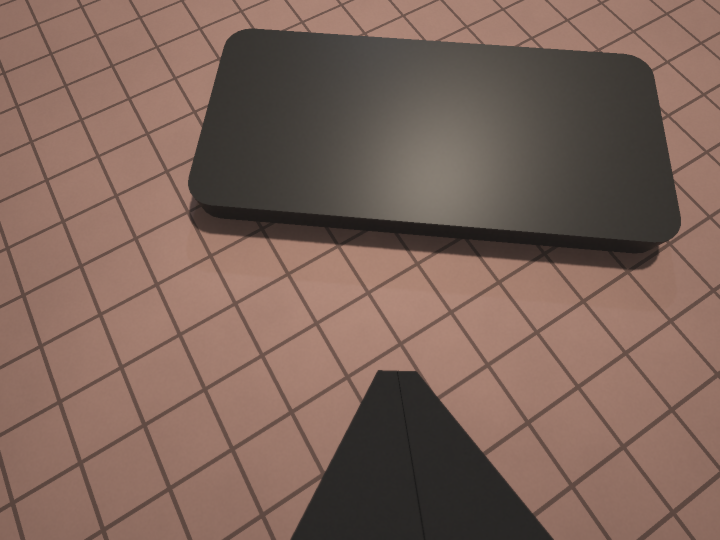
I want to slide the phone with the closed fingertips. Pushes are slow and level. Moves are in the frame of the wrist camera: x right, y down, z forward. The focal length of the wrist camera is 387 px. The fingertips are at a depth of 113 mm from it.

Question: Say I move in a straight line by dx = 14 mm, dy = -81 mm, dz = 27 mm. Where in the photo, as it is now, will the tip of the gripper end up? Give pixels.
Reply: (428, 139)

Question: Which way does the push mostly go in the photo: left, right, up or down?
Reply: up

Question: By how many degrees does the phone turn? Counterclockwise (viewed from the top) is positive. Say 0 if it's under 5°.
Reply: 0
